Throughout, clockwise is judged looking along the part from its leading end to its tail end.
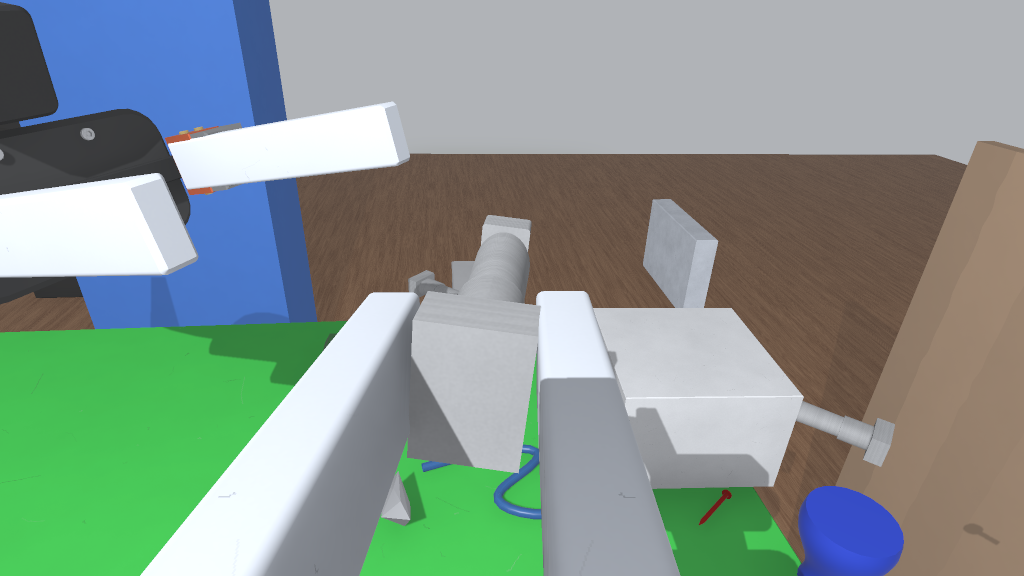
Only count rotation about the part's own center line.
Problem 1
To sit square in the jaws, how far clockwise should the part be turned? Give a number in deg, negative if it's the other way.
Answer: 7
